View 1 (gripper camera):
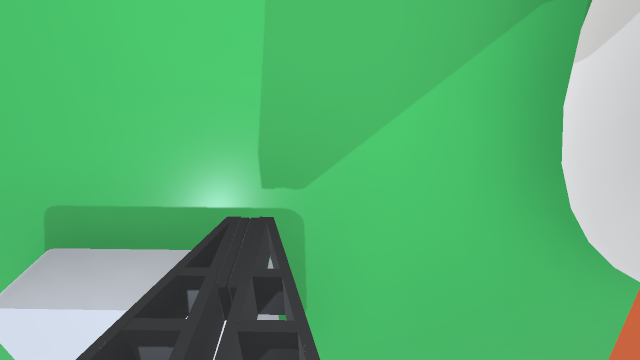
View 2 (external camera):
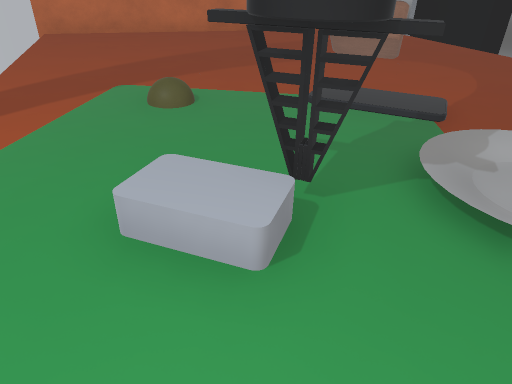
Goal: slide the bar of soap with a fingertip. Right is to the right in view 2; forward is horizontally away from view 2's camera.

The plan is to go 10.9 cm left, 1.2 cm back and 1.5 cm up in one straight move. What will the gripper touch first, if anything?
The bar of soap
